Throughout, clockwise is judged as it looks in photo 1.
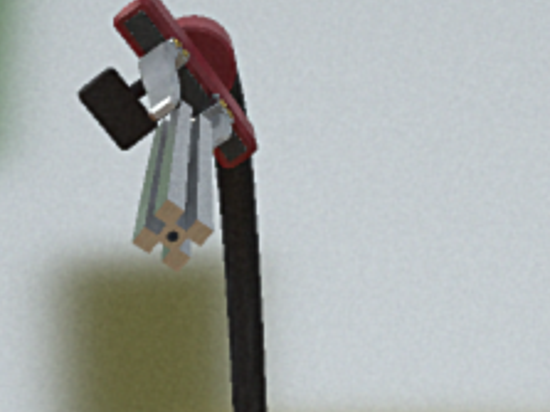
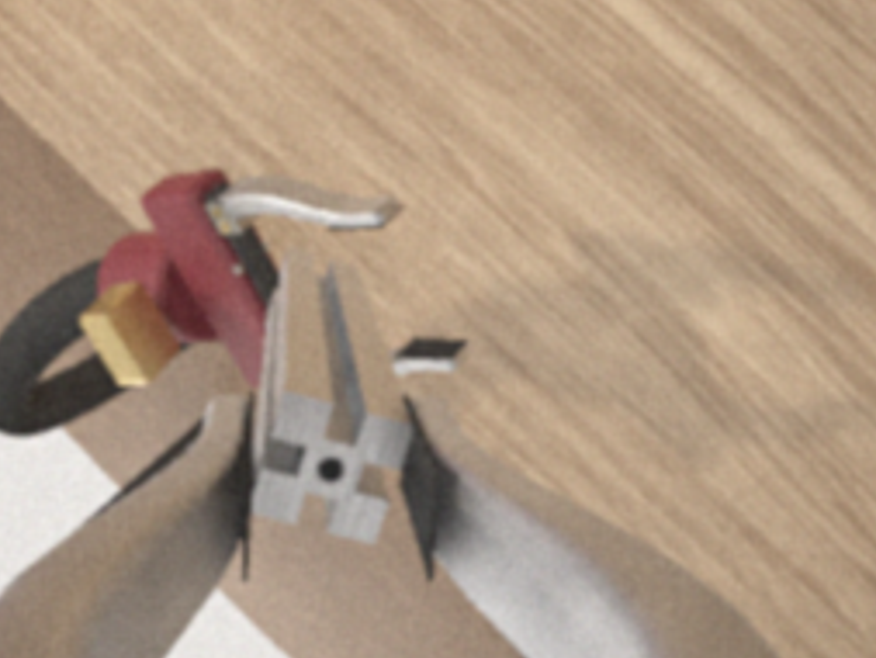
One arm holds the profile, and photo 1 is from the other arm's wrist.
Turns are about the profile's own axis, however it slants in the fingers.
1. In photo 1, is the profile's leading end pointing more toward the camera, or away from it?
toward
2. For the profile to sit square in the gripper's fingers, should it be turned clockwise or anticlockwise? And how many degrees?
15.6° clockwise
